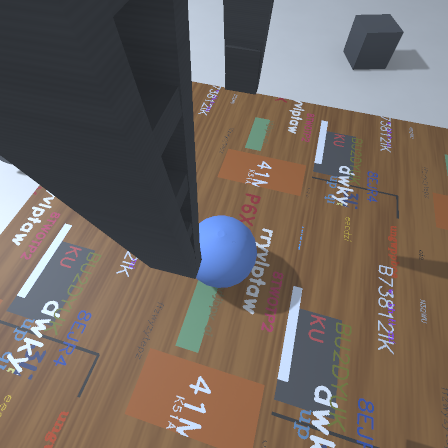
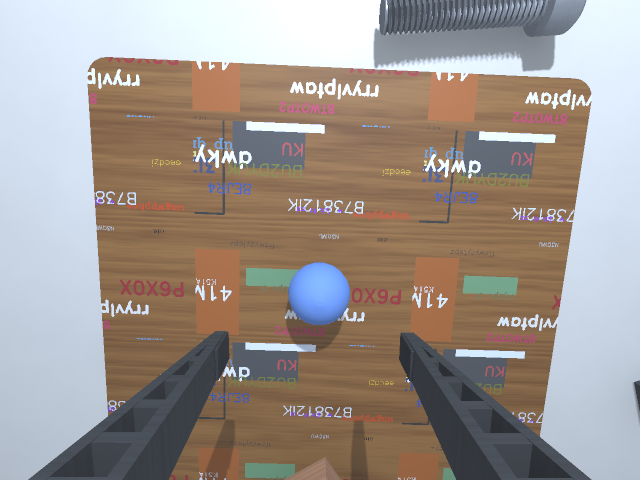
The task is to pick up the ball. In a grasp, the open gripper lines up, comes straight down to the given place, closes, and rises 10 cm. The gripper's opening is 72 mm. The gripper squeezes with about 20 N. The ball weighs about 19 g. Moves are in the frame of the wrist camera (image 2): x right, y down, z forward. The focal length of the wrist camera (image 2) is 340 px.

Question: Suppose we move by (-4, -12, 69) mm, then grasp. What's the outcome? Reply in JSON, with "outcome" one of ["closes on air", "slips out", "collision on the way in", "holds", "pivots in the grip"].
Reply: {"outcome": "holds"}

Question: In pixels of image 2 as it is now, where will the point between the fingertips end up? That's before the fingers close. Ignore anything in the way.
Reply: (309, 292)

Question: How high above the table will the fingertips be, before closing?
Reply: 24 mm

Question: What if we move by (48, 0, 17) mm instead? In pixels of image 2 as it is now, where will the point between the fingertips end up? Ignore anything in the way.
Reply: (417, 334)

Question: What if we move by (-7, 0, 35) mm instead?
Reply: (302, 324)

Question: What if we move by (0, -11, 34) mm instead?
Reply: (315, 304)

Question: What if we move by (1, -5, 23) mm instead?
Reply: (317, 321)
